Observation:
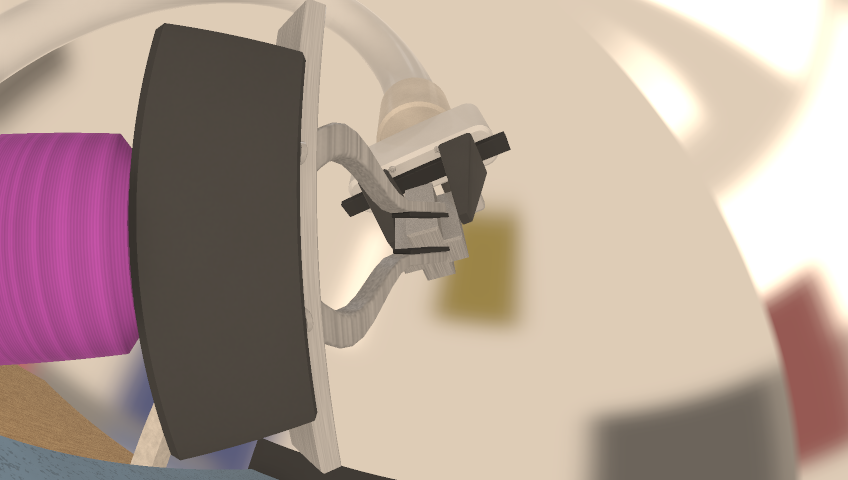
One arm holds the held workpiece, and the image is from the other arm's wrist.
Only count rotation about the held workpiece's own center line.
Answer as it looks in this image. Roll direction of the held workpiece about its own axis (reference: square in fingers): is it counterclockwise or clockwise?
clockwise
